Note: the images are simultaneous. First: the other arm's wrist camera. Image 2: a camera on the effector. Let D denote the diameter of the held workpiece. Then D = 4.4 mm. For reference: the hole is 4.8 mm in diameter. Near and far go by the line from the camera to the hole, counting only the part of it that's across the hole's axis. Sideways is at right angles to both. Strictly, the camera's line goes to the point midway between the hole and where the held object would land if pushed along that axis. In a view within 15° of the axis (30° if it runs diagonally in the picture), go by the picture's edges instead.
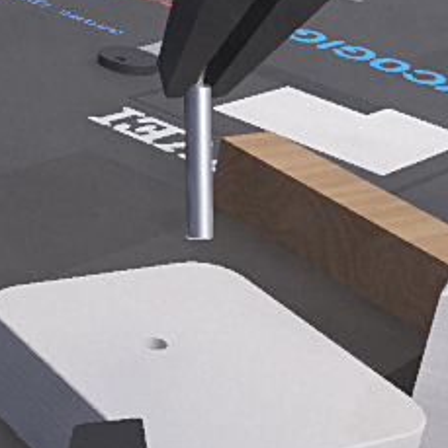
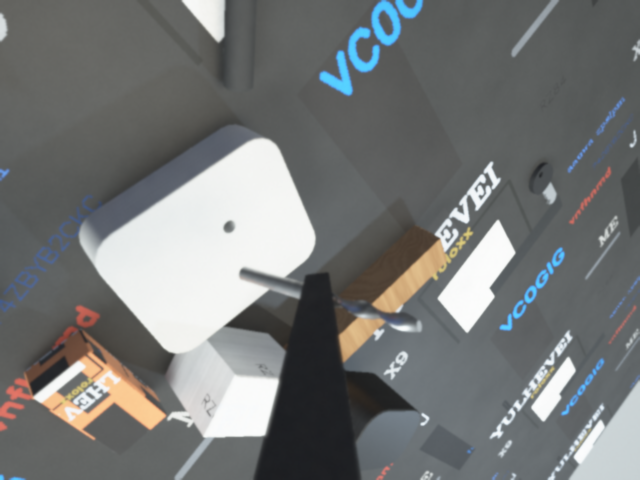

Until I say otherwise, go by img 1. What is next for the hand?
Tilt the held workpiece's tail end 11° right and 17° towards the camera, pivoting on its leading end. Move the held workpiece 4.3 mm left and 7.9 mm away from the camera. Then push it straight in.
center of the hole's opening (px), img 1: [154, 343]
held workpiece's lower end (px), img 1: [199, 238]
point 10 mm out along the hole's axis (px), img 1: [163, 293]
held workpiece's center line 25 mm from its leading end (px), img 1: [197, 83]
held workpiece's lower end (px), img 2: [242, 272]
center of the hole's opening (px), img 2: [229, 226]
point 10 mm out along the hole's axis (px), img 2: [244, 238]
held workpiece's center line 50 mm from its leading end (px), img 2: [398, 320]
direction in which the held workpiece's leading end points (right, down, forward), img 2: [-0.82, -0.19, 0.54]
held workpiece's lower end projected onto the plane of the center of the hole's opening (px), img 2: [205, 239]
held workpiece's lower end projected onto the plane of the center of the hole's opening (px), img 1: [174, 368]
